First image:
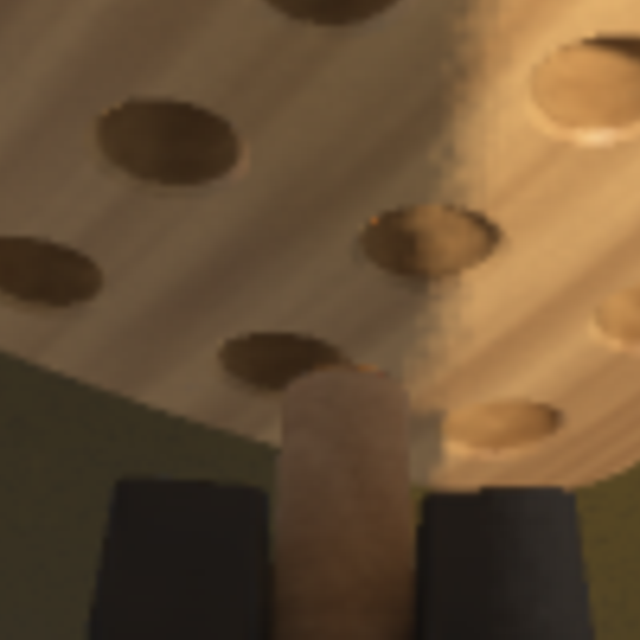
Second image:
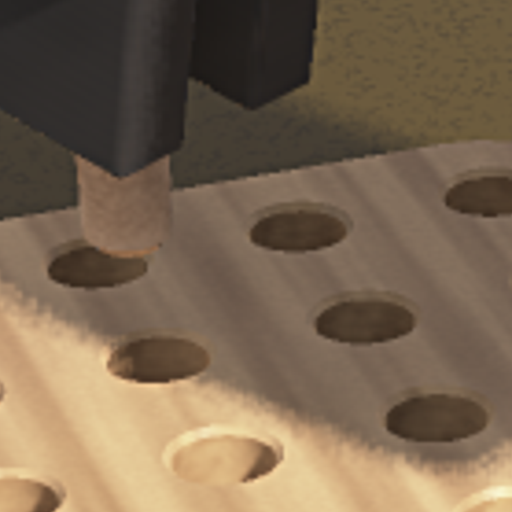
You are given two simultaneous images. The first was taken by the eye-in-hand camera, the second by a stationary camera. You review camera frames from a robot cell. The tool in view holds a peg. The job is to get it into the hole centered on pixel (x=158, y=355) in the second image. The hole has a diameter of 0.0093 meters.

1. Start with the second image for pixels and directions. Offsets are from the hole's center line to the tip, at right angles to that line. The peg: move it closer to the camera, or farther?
Closer

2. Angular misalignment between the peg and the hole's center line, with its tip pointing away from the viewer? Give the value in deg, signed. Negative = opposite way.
0
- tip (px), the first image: (347, 384)
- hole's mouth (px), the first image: (429, 249)
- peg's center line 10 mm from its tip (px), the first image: (344, 503)
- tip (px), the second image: (129, 242)
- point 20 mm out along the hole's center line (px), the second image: (142, 156)
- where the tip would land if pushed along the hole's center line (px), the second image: (134, 309)
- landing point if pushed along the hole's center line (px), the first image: (349, 307)
